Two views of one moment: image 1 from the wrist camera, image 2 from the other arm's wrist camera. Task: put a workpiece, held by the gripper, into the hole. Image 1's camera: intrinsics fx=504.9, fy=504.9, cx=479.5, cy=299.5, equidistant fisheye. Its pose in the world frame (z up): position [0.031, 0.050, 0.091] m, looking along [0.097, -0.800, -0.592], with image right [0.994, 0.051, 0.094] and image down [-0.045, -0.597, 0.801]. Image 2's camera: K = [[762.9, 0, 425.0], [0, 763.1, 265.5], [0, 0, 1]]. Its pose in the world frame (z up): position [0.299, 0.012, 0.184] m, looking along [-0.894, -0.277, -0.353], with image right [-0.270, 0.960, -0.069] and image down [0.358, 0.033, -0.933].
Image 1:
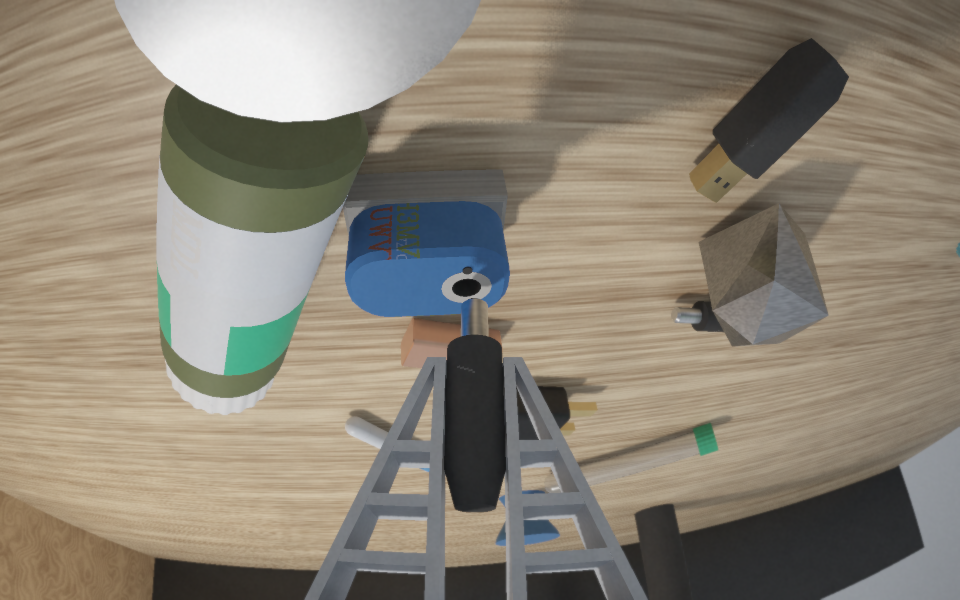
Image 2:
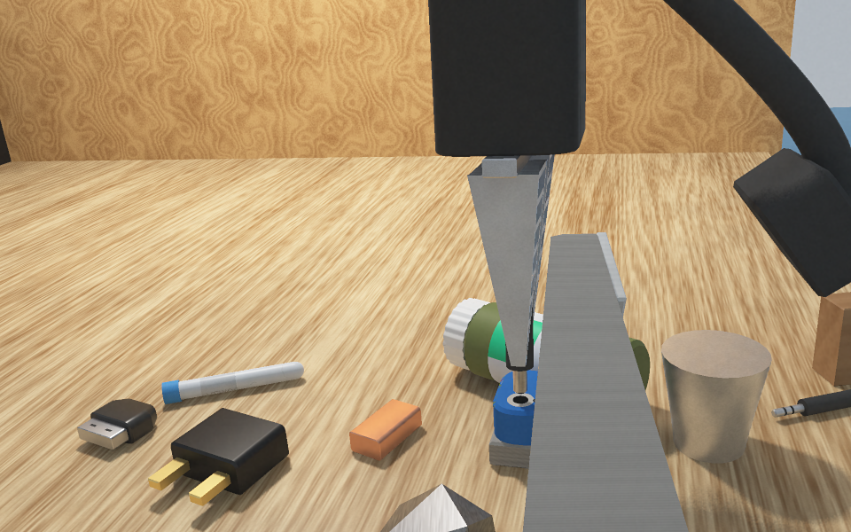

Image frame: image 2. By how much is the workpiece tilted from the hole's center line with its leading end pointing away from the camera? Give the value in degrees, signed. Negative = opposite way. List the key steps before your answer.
Leading end at (520, 391)
10 mm back along its center line: (519, 368)
If it were straight, that would be at (519, 369)
The difference has a component of 1.1 px farther from the camera
At about 1.25 px/mm, that's 1.1 / 1.25 = 0.9 mm
Its tail end leans asin(0.9 / 10) = 5° that way, so its leading end points closer to the camera
Answer: -5
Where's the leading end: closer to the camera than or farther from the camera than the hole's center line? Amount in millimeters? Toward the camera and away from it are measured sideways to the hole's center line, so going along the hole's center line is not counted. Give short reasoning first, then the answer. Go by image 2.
Image 2: leading end at (520, 391), hole at (520, 399)
Image 1: leading end at (474, 303), hole at (466, 287)
Let g be the gap along the axis, d the offset away from image 2's camera, and s the offset to the right in image 2
s ≈ 0.0 mm
In image 2 it looks 3.1 mm out along the axis: 0.86 g + 0.51 d = 3.1
In image 1 it looks 1.3 mm across the axis (right is positive): -1.0 d - 0.08 s = 1.3
Solving: g = 4.4 mm, d = -1.3 mm
Answer: 1.3 mm closer
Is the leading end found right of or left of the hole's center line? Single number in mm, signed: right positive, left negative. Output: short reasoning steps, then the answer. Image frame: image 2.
Leading end at (520, 391), hole at (520, 399)
Gap along the axis ≈ 4.4 mm
Pushed straight in, it lands at (520, 401)
Its miss has a component of 0.1 px right
Scale that way ≈ 2.56 px/mm
Offset = 0.1 / 2.56 = 0.0 mm
Answer: 0.0
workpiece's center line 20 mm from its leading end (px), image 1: (474, 390)
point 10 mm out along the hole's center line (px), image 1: (470, 327)
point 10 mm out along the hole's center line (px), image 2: (519, 377)
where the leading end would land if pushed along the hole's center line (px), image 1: (472, 286)
